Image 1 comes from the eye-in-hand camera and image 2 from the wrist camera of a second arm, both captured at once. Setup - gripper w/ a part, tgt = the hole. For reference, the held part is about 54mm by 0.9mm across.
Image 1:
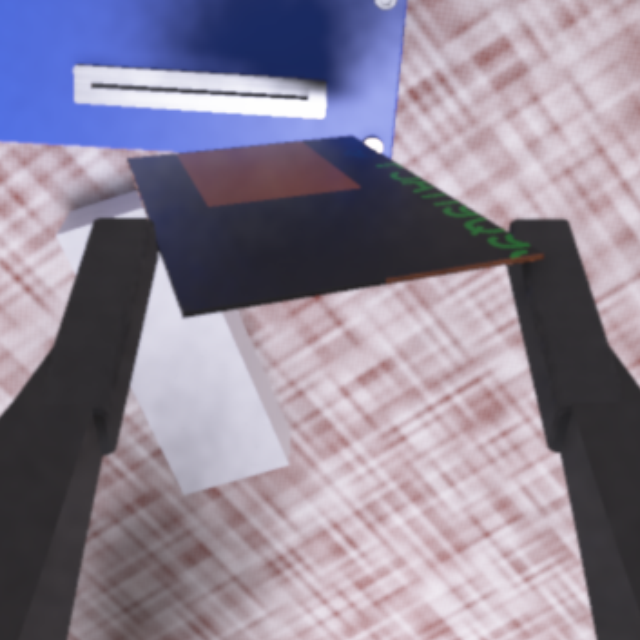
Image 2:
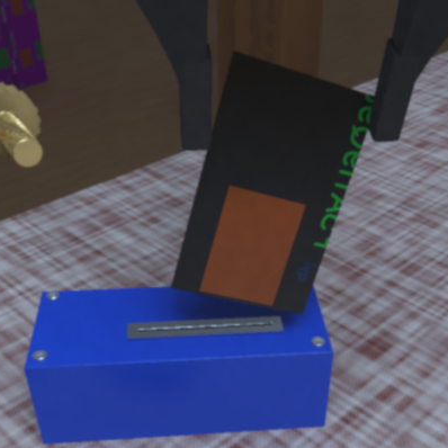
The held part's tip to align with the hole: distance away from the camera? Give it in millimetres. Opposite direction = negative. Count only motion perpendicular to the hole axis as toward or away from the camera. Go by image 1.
-3.4

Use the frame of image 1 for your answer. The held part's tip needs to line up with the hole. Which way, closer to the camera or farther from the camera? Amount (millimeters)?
3.4 mm closer

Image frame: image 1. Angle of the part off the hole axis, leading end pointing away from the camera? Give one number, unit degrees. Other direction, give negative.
17.0

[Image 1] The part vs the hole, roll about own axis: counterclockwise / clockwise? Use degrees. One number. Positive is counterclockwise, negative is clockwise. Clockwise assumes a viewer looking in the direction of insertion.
3.4

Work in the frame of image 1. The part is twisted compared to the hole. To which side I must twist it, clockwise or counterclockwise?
Clockwise
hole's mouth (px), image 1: x=200, y=91
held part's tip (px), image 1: x=244, y=147
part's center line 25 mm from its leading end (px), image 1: x=270, y=174
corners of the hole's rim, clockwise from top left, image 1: x=96, y=83, x=303, y=96, x=303, y=100, x=96, y=87
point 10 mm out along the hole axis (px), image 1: x=194, y=107
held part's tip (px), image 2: x=238, y=301
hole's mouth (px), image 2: x=205, y=327
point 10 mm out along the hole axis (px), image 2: x=204, y=307
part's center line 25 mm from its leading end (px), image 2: x=257, y=241
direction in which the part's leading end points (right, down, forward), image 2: [-0.29, 0.87, 0.39]
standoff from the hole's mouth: 16.8 mm
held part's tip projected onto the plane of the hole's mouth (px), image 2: x=238, y=335
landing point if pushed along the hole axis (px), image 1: x=250, y=118

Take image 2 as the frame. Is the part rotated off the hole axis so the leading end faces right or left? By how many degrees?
16.3° left

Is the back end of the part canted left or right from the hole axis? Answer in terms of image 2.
right
